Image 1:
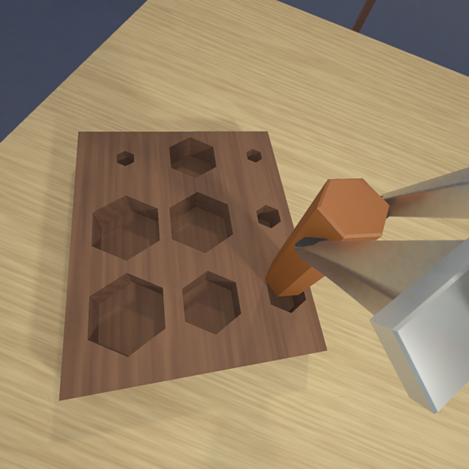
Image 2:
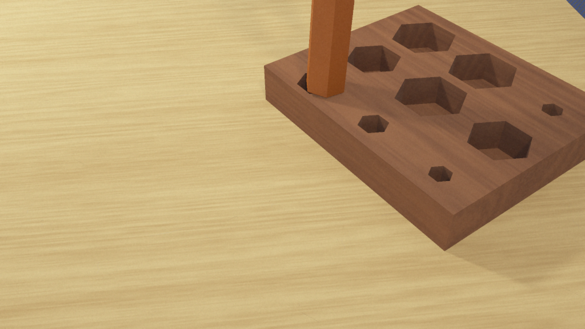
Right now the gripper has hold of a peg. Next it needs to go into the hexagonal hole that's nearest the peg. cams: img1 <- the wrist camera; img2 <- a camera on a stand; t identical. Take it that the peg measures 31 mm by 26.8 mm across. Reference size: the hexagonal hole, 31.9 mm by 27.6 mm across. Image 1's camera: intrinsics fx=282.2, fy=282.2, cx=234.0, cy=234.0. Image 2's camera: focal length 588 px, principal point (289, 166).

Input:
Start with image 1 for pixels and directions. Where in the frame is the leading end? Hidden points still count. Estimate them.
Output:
(284, 278)

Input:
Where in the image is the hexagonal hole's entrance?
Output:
(286, 291)

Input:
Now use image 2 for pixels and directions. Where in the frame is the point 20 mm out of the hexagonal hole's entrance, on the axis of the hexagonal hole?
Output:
(318, 59)

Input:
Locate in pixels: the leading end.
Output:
(324, 87)

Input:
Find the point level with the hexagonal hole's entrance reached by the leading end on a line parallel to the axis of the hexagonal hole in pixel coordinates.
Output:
(324, 88)

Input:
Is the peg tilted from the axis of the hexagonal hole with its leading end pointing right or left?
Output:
Left

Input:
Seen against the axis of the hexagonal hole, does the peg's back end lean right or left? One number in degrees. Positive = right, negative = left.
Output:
+3

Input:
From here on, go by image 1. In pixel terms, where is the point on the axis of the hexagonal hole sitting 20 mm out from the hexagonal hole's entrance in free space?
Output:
(295, 284)

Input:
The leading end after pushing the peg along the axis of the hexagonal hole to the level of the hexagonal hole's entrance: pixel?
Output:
(284, 278)

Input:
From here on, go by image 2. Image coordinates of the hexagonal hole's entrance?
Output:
(317, 82)

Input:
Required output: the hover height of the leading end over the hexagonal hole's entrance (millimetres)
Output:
1.2 mm

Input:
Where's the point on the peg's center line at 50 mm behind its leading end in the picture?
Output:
(330, 25)

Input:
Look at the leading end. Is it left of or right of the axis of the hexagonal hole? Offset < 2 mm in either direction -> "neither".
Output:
Right

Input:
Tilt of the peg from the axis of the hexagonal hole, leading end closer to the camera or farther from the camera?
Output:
Closer

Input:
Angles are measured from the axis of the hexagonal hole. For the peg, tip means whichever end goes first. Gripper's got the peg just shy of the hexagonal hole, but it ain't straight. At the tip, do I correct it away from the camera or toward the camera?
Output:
Away

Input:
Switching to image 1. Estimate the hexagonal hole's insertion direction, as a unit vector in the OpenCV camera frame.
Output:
[-0.16, 0.42, 0.90]

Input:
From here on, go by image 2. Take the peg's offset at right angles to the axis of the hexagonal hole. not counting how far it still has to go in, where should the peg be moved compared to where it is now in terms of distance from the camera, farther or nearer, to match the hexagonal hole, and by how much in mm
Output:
farther, 8.1 mm

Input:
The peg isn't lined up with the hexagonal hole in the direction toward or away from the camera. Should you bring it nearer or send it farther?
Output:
Farther

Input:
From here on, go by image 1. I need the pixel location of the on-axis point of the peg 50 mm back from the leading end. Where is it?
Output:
(306, 255)
